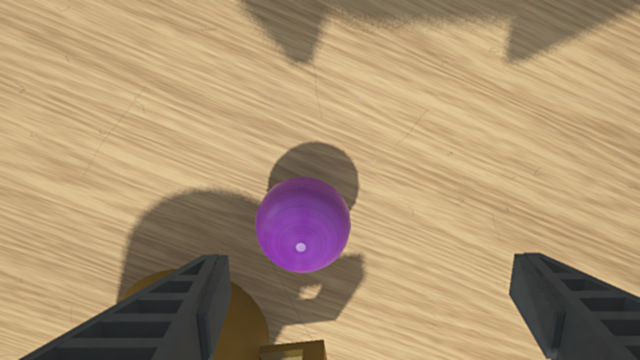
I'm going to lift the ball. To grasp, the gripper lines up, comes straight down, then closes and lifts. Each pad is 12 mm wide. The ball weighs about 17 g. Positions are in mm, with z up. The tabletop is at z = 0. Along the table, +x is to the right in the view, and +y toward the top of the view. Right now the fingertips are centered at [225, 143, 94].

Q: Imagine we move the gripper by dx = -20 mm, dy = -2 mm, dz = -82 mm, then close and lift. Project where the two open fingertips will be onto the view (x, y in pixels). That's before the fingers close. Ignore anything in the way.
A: [216, 168] and [389, 167]

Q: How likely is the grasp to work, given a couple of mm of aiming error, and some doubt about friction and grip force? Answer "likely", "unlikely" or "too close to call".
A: unlikely

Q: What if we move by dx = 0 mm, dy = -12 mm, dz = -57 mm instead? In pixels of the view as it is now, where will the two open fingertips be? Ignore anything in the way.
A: [260, 220] and [452, 218]

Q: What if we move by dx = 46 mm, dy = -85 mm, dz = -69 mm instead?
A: [378, 359] and [537, 359]
